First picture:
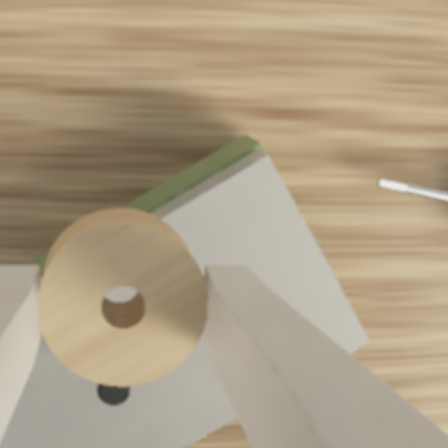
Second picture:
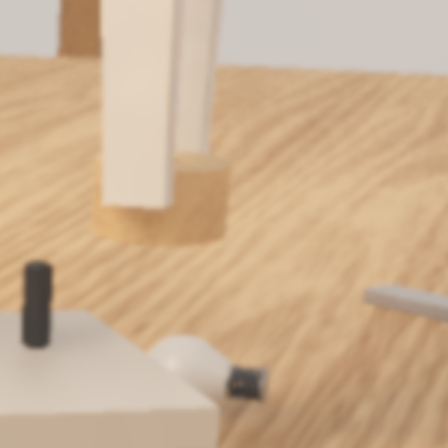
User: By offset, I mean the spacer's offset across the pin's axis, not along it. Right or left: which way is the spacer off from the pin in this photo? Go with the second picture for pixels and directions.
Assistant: It's off to the right.
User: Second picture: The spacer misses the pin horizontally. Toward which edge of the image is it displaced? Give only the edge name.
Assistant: right
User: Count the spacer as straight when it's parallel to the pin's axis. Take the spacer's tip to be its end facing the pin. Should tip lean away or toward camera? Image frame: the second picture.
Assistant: toward
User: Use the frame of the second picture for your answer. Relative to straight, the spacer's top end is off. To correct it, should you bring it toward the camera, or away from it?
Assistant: away
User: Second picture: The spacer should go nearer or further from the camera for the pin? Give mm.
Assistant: Further, 9 mm.
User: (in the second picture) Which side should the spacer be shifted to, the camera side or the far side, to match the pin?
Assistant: The far side, 9 mm.
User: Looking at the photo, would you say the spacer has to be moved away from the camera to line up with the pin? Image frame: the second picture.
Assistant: Yes
